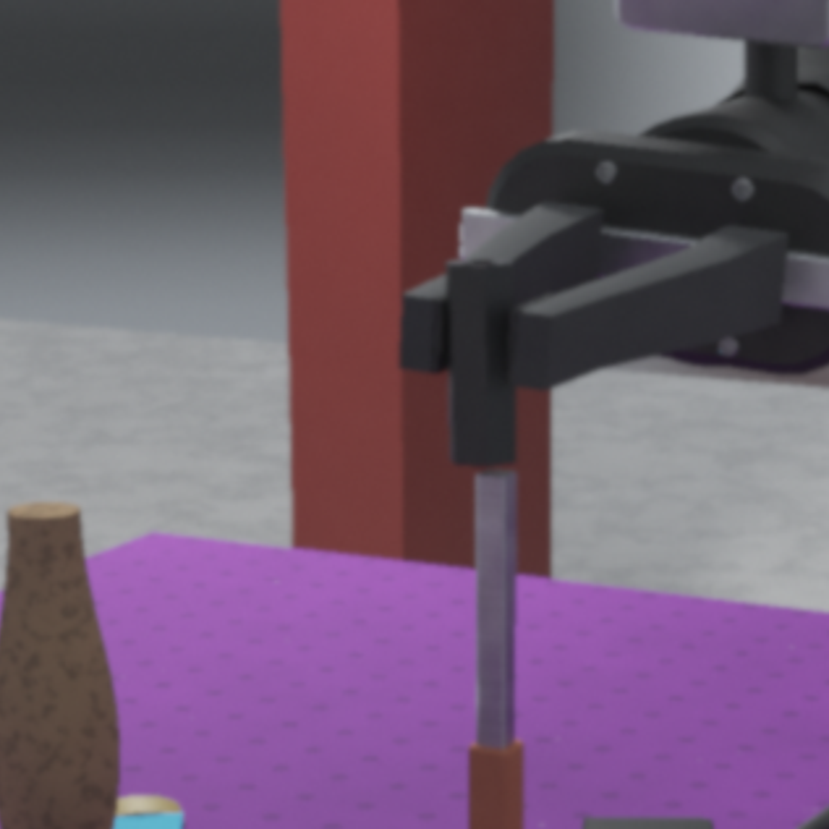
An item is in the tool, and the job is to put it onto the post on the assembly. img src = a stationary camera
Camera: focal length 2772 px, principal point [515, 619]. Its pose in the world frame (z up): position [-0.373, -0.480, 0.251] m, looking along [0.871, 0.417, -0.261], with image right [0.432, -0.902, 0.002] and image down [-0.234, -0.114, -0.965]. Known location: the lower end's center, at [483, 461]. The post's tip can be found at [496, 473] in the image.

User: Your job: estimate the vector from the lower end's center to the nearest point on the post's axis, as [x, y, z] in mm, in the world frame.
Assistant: [0.3, -2.8, 0.0]
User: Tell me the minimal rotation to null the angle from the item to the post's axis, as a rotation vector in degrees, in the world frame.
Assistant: [2, -2, 0]
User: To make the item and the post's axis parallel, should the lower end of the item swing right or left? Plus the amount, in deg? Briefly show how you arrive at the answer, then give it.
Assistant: Lower end at [483, 461]
30 mm back along its center line: [480, 313]
If it were straight, that would be at [483, 314]
The difference has a component of 2.5 px left
At about 4.99 px/mm, that's 2.5 / 4.99 = 0.5 mm
Its top leans asin(0.5 / 30) = 1° that way, so its lower end points right
So: 1° left
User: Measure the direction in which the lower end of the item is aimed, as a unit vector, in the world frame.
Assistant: [-0.04, -0.04, -1.00]
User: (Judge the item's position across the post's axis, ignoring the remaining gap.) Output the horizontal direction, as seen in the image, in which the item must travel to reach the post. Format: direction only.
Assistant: right
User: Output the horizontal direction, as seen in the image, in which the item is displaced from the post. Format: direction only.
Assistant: left
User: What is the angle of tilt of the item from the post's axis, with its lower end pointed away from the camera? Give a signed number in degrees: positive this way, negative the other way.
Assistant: -3
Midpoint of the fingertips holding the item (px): [473, 342]
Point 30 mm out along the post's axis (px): [496, 326]
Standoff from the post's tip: 2.1 mm
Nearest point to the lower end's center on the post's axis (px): [496, 462]
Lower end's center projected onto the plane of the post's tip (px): [483, 472]
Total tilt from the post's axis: 3°
